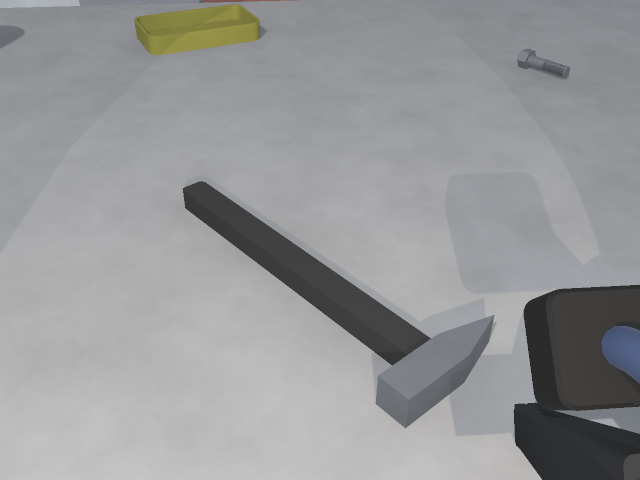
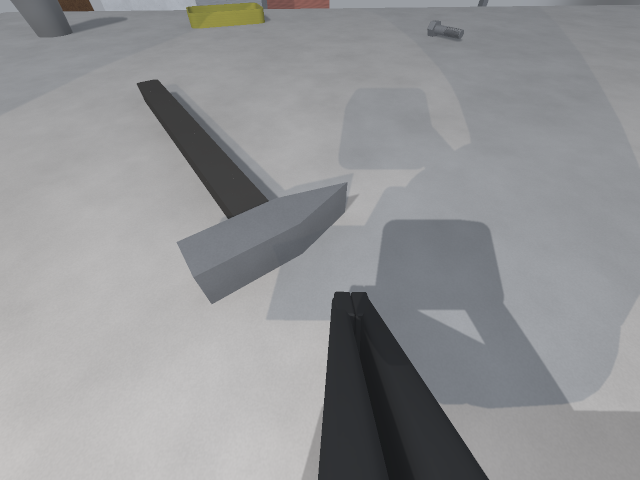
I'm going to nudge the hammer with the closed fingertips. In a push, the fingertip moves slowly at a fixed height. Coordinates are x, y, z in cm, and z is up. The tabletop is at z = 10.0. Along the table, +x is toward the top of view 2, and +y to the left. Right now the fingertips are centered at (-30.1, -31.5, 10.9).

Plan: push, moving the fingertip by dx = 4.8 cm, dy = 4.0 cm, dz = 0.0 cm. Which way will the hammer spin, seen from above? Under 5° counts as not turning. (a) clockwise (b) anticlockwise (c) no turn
c
